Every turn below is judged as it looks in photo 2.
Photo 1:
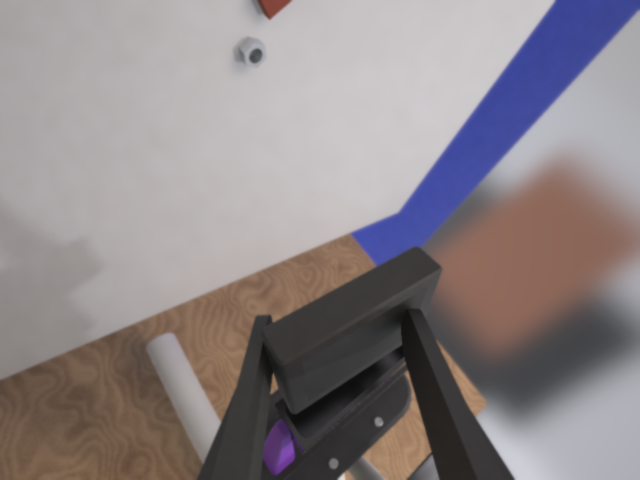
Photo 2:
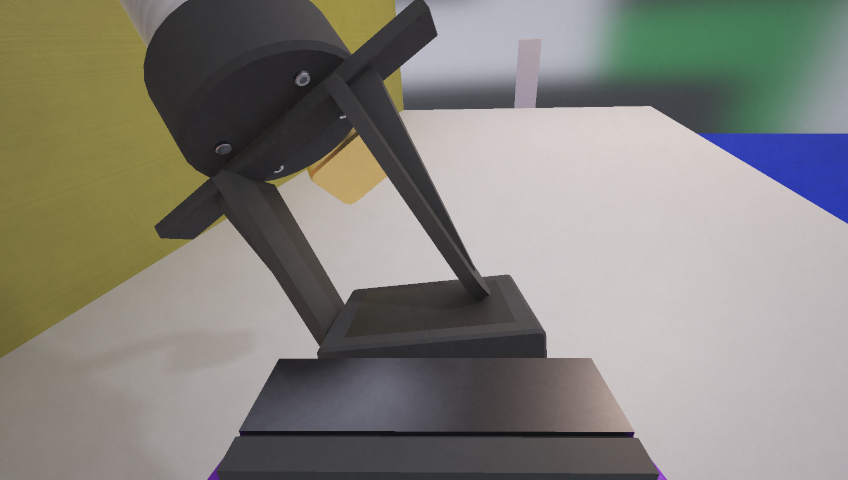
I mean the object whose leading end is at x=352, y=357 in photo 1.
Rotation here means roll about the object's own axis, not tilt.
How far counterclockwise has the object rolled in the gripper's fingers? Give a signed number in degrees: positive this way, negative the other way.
-30
